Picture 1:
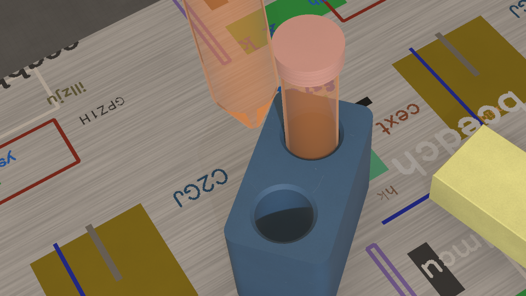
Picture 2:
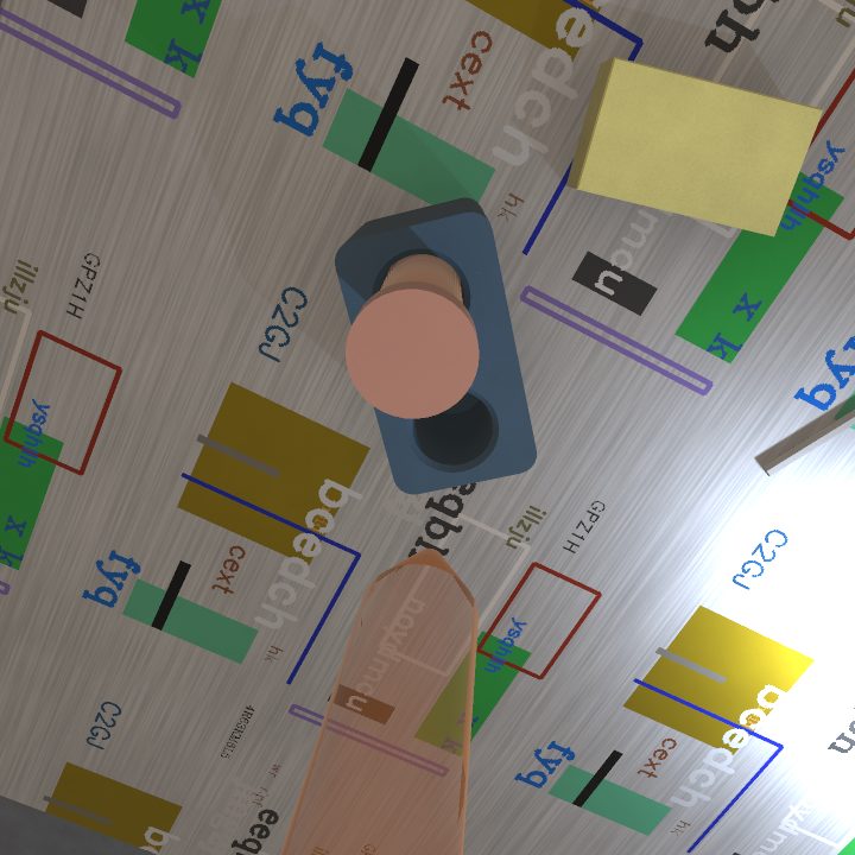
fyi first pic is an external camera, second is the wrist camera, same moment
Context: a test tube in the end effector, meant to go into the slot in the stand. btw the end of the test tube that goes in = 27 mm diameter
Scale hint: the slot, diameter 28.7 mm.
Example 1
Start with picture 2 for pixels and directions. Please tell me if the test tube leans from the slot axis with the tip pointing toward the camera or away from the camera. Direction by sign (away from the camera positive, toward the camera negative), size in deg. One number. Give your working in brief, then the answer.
If it were straight, the test tube would be seen about 31° from end-on
It's seen about 32° from end-on
Its rear end leans 32 - 31 = 1° away from the camera, so its tip points toward the camera
Answer: -1
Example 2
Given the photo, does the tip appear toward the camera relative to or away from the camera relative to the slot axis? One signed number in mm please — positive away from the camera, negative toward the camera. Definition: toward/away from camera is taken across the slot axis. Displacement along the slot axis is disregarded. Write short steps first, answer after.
Picture 2: tip at (429, 559), slot at (452, 430)
Picture 1: tip at (253, 121), slot at (283, 213)
Let g be the gap along the axis, d the offset away from picture 2's camera, and s the offset to the right in picture 2
s ≈ -6.5 mm
In picture 2 it looks 33.2 mm out along the axis: 0.36 g + 0.93 d + 0.03 s = 33.2
In picture 1 it looks 37.8 mm out along the axis: 0.48 g - 0.71 d - 0.51 s = 37.8
Solving: g = 79.5 mm, d = 5.1 mm
Answer: 5.1
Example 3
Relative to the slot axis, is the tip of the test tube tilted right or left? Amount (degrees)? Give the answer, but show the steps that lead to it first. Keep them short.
Tip at (429, 559)
50 mm back along its center line: (404, 693)
If it were straight, that would be at (424, 692)
The difference has a component of 20.3 px left
At about 5.11 px/mm, that's 20.3 / 5.11 = 4.0 mm
Its rear end leans asin(4.0 / 50) = 5° that way, so its tip points right
Answer: 5 deg right
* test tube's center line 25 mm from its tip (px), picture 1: (243, 83)
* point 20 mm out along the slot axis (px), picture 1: (281, 192)
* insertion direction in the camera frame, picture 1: [0.07, 0.54, 0.84]
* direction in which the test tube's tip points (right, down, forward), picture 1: [0.14, 0.57, 0.81]
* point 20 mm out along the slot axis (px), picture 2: (453, 452)
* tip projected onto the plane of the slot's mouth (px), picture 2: (434, 444)
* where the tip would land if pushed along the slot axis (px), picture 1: (266, 216)
